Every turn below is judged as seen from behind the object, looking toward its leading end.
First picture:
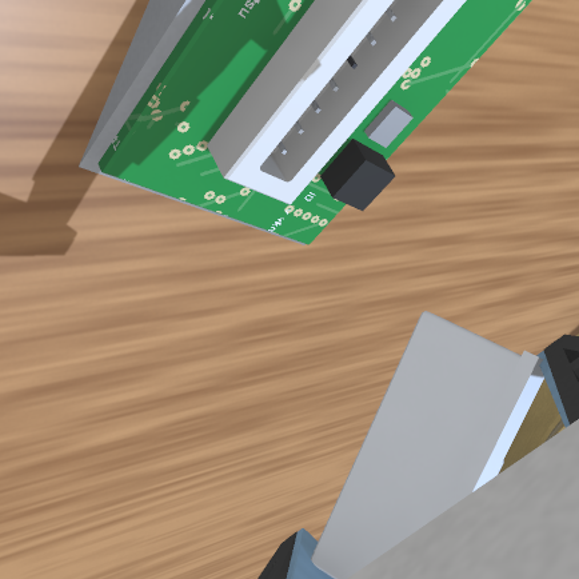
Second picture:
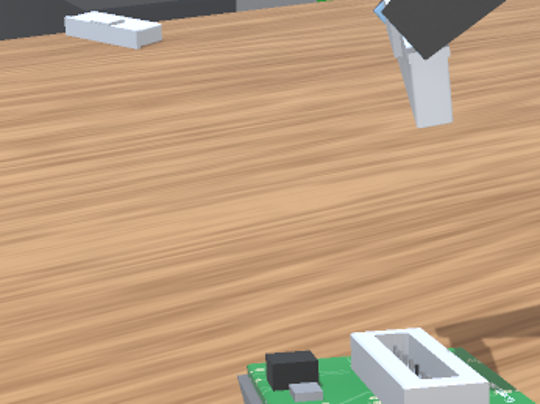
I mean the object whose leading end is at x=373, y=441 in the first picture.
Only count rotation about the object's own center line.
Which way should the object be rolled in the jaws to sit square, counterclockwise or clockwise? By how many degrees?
clockwise, 2°
